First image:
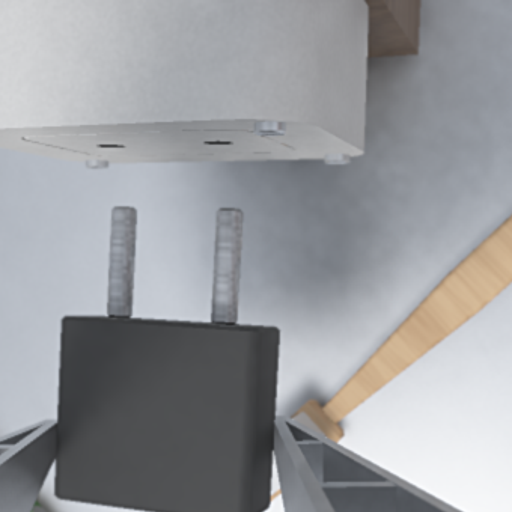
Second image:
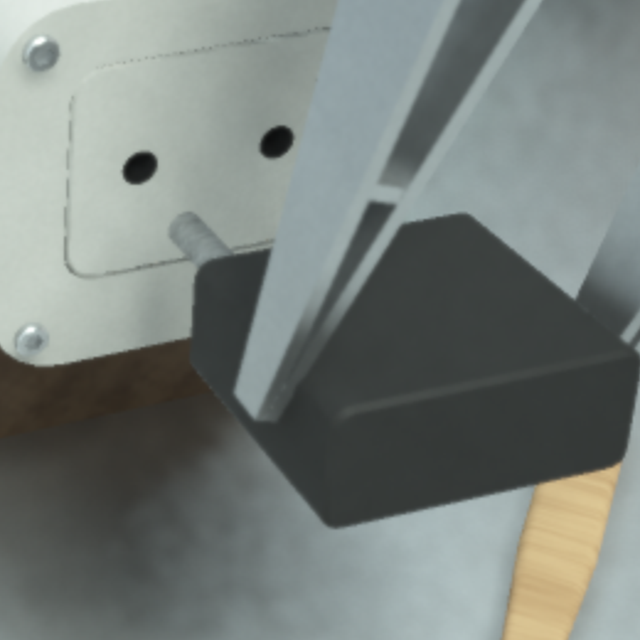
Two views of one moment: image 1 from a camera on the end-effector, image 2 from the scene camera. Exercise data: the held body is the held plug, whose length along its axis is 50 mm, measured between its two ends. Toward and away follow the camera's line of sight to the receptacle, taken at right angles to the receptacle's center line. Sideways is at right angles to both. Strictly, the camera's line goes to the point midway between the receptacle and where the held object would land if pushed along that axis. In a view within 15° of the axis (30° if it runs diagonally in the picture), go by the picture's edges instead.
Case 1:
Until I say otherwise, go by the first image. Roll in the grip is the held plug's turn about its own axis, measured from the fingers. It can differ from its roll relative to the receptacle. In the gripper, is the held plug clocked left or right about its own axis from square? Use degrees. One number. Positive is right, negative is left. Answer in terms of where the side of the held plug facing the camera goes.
-19

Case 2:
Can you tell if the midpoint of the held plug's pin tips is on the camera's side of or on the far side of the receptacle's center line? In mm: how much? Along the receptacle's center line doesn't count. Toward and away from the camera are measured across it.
far side, 2.2 mm

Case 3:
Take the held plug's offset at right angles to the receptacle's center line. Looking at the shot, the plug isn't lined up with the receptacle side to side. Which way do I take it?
Left

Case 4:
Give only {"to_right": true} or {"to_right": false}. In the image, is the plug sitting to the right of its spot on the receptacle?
{"to_right": true}

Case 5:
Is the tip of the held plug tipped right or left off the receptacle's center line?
right

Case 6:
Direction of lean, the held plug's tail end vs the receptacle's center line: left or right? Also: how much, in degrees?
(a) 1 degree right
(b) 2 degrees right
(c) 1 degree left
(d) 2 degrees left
d

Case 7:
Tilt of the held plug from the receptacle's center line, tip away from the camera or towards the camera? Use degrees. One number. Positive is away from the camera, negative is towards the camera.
3

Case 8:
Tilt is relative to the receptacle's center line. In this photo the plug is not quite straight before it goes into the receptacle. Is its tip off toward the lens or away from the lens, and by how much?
Away from the lens, 3°
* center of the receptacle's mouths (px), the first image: (163, 144)
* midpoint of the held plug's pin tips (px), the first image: (176, 207)
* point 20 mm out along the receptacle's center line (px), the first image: (162, 267)
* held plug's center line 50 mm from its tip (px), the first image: (161, 503)
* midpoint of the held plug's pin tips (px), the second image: (253, 213)
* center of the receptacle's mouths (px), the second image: (209, 155)
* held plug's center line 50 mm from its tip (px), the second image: (486, 441)
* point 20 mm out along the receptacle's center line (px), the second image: (287, 236)
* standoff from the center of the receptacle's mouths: 10.1 mm
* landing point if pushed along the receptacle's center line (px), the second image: (215, 173)
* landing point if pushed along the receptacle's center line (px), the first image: (176, 146)
